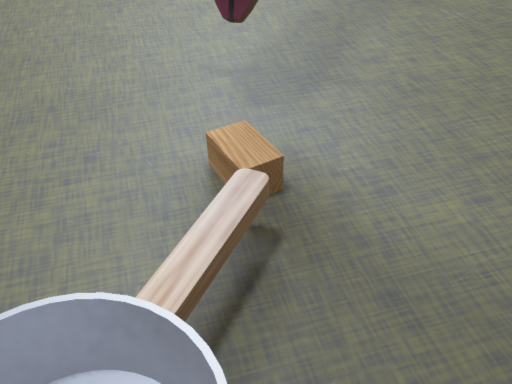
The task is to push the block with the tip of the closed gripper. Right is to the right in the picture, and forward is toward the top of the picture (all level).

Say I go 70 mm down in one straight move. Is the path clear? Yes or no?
Yes
